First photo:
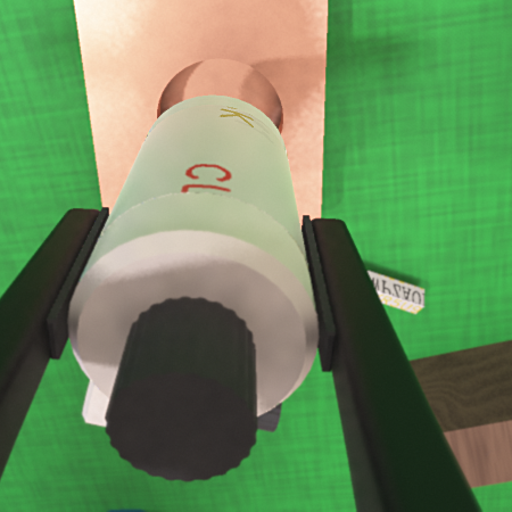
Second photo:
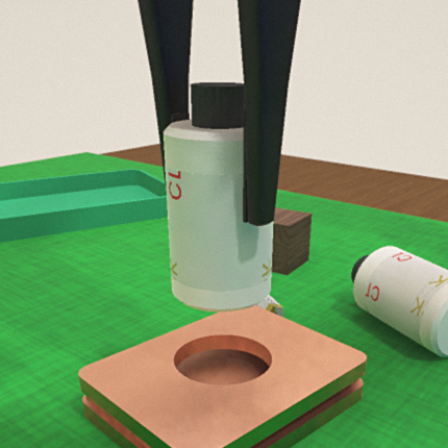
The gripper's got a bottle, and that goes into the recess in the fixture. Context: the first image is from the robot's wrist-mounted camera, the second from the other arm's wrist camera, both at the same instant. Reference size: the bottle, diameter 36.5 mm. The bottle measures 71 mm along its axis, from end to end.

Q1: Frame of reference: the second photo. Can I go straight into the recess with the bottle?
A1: Yes. It's lined up and straight, so slide it straight in.
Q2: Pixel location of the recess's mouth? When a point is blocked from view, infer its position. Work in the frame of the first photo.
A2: [219, 120]
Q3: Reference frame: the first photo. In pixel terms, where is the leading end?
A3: [214, 160]
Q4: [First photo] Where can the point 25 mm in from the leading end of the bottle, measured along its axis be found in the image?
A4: [207, 214]
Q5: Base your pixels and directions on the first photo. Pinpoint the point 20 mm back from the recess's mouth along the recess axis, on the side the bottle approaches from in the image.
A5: [216, 147]
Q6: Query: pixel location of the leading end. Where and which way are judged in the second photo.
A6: [221, 292]
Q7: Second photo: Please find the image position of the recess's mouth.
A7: [223, 357]
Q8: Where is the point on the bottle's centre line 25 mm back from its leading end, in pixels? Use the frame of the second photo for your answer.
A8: [220, 227]
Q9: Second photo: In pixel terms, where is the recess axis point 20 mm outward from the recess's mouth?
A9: [222, 312]
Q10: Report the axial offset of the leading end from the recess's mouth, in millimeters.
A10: 28.3
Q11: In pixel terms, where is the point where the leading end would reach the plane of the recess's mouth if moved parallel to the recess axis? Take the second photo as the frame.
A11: [222, 358]
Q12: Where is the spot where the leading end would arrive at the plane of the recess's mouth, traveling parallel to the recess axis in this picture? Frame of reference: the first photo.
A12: [219, 118]
